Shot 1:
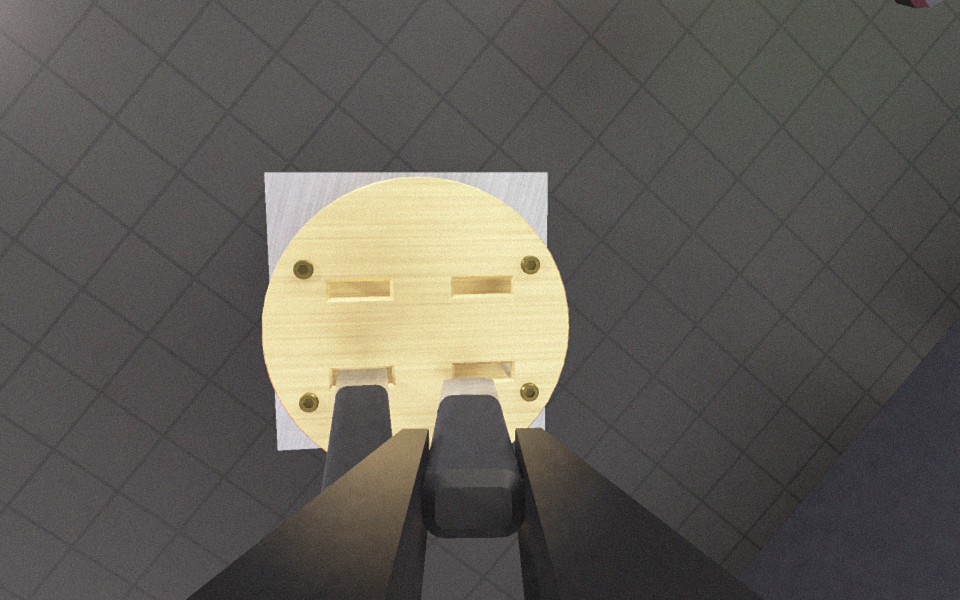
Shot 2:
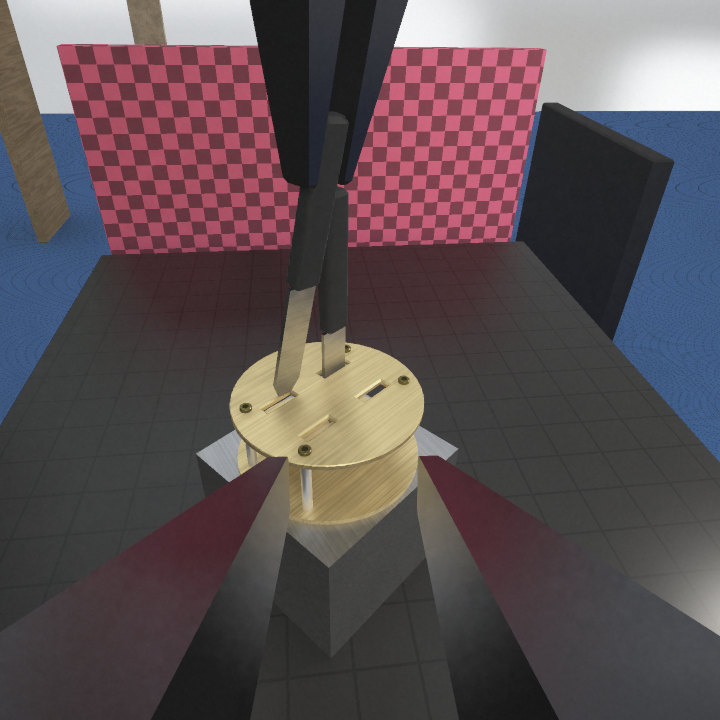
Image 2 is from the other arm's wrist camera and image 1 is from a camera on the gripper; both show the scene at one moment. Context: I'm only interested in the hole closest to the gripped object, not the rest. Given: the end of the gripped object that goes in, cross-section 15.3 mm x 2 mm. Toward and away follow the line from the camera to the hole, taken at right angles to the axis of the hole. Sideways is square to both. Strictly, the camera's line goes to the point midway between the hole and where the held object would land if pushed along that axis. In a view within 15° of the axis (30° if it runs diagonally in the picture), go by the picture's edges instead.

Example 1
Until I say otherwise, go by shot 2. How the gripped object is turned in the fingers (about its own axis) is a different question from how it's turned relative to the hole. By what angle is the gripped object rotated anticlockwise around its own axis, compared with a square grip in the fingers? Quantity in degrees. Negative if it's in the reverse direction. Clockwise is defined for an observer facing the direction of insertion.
0
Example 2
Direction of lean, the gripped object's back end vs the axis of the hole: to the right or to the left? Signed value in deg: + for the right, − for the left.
11
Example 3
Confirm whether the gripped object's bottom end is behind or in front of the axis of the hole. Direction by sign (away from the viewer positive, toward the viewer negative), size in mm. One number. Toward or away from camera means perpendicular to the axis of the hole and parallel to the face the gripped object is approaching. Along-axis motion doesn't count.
4.5
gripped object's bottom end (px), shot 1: (468, 379)
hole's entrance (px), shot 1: (483, 372)
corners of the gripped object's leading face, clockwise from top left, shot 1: (456, 377), (480, 377), (480, 380), (456, 380)
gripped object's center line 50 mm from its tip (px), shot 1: (469, 405)
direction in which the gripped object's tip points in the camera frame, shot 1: [-0.02, -0.03, 1.00]
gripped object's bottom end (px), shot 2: (284, 393)
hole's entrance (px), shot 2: (279, 401)
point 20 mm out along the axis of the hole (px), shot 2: (276, 368)
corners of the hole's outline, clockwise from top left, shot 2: (260, 407), (289, 390), (296, 394), (267, 412)
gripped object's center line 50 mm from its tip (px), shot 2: (298, 307)
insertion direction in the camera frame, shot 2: [-0.02, 0.81, 0.58]
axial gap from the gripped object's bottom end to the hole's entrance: 0.7 mm
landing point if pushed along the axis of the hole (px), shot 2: (284, 394)
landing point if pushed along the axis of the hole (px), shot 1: (468, 378)
